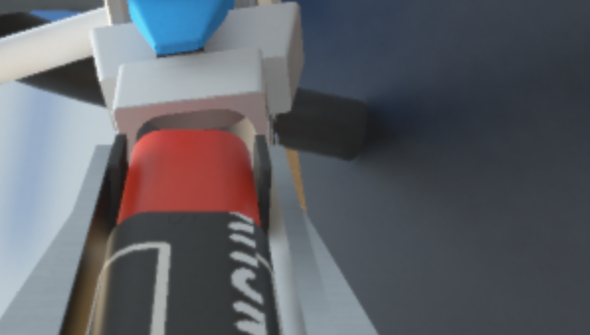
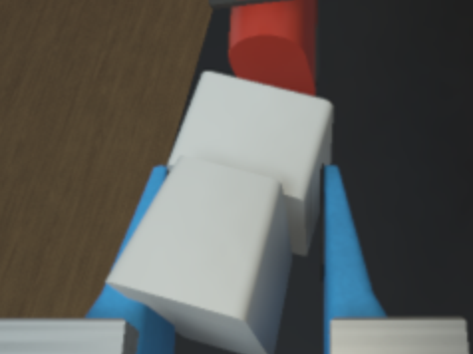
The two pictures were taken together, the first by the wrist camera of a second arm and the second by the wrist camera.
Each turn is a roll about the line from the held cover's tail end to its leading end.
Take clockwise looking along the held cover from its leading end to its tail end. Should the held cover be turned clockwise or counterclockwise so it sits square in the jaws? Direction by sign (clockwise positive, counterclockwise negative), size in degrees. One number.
-0.5
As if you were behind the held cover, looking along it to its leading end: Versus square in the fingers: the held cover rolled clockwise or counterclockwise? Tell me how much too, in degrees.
Counterclockwise, 0.5°
